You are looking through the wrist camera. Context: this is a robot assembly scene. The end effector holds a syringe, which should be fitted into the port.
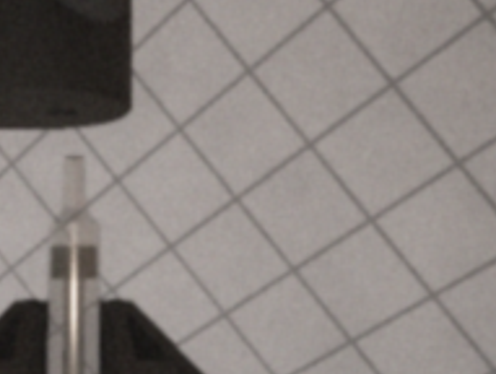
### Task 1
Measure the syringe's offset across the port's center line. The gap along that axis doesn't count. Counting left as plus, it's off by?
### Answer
-2 mm
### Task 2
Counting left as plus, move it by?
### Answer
2 mm
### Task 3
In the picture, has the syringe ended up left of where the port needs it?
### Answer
No
